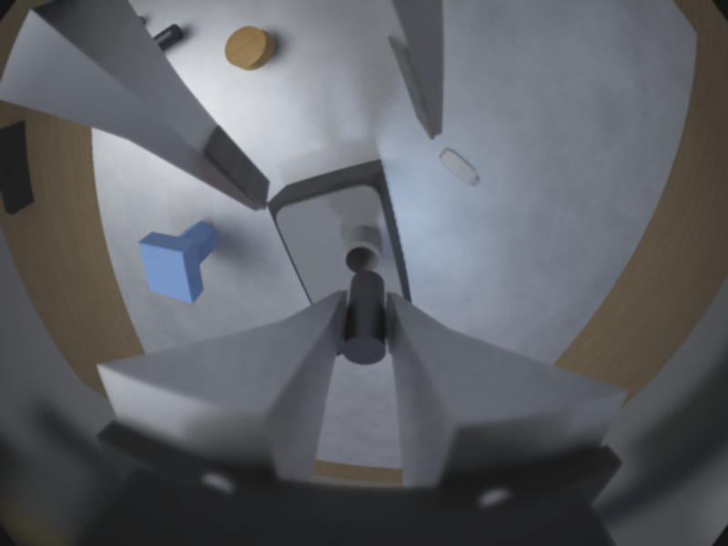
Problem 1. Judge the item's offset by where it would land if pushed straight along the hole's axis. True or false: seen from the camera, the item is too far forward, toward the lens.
False
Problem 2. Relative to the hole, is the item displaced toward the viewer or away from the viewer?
Away from the viewer
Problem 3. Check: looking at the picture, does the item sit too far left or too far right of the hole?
Too far right
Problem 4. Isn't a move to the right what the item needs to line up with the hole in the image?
No
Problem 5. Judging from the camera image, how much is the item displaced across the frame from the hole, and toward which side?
4.3 mm toward the right
